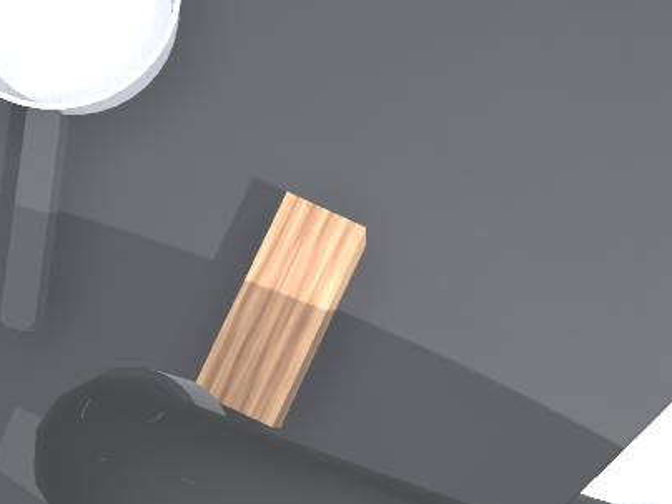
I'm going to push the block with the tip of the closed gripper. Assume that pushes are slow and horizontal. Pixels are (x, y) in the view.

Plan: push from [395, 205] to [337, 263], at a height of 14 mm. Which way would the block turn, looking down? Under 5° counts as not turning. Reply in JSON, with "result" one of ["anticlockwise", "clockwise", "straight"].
{"result": "straight"}
